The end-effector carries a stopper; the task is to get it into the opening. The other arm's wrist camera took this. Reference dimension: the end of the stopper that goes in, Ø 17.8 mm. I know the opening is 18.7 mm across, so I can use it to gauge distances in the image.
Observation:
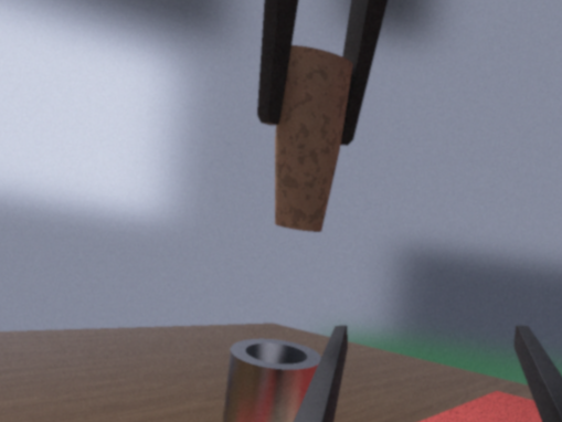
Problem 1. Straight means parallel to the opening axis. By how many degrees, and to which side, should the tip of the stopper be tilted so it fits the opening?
1.7° to the left
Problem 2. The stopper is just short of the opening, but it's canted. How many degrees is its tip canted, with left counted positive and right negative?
-1.7°
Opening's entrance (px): (277, 353)
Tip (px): (298, 227)
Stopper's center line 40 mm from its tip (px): (315, 78)
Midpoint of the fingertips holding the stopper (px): (305, 134)
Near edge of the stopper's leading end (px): (298, 229)
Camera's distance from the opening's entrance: 15.8 cm
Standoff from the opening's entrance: 39 mm
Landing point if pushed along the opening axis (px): (280, 352)
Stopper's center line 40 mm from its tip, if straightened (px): (319, 80)
